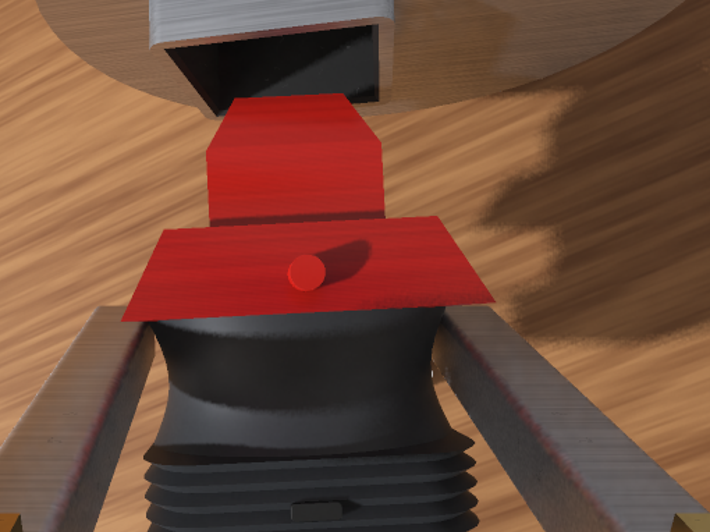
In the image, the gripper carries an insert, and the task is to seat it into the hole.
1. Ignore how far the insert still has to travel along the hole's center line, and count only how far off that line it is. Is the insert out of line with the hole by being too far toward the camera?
No

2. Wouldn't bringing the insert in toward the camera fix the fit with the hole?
Yes
